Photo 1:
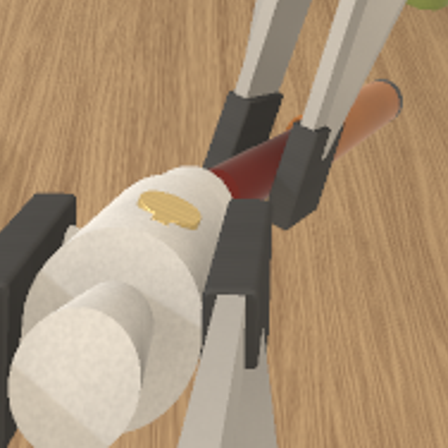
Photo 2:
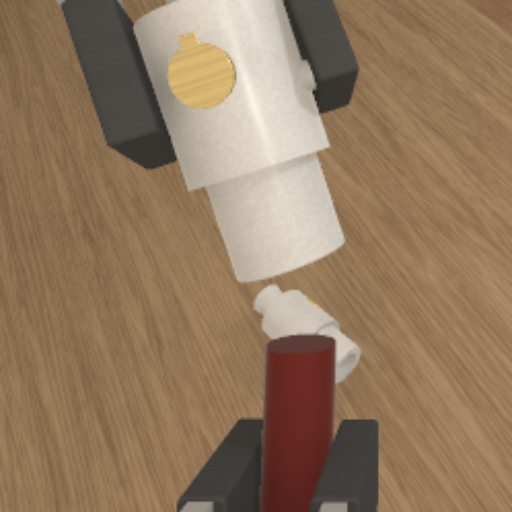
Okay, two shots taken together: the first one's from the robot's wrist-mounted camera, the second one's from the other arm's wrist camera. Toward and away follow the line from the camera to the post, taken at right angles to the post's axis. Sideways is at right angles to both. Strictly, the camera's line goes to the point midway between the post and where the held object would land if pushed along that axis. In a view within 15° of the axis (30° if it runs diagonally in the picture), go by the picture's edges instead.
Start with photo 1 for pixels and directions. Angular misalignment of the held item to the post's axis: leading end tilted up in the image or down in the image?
up
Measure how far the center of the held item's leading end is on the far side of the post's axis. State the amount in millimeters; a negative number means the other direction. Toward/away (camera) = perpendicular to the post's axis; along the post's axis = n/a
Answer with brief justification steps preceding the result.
Photo 1: leading end at (187, 217), post at (215, 197)
Photo 2: leading end at (292, 259), post at (301, 343)
Let g be the gap along the axis, d the offset away from photo 1's camera, and s the offset downward in photo 1
s ≈ 0.6 mm
In photo 1 it looks 7.6 mm out along the axis: 0.55 g + 0.84 d = 7.6
In photo 2 it looks 16.8 mm out along the axis: 0.96 g + 0.16 d + 0.22 s = 16.8
Solving: g = 17.8 mm, d = -2.6 mm
Answer: -2.6
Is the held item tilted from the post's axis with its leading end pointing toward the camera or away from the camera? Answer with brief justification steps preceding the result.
Leading end at (187, 217)
50 mm back along its center line: (119, 316)
If it were straight, that would be at (27, 311)
The difference has a component of 74.0 px toward the camera
At about 4.99 px/mm, that's 74.0 / 4.99 = 14.8 mm
Its back end leans asin(14.8 / 50) = 17° that way, so its leading end points away from the camera
Answer: away
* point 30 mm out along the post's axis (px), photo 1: (148, 236)
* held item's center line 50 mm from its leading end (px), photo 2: (217, 32)
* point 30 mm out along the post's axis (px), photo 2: (306, 201)
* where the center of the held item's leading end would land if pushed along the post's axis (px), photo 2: (289, 345)
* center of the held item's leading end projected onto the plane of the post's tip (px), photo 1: (224, 195)
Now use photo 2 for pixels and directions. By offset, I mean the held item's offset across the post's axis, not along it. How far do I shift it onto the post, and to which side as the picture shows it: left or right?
2.4 mm to the right
